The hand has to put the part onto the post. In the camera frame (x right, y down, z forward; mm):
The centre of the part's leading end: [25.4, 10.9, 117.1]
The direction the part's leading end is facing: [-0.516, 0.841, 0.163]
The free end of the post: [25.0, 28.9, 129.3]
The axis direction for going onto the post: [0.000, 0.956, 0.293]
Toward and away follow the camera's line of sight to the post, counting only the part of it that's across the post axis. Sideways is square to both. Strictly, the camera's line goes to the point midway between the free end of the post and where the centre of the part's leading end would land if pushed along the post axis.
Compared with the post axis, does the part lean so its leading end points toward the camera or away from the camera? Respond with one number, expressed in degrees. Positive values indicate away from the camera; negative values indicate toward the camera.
-13
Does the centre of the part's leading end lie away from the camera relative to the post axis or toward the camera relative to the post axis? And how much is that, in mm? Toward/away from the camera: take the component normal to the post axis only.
6 mm toward
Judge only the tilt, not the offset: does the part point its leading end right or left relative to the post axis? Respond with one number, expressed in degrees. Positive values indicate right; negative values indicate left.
-29
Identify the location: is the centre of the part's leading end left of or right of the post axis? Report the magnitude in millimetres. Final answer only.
2 mm right
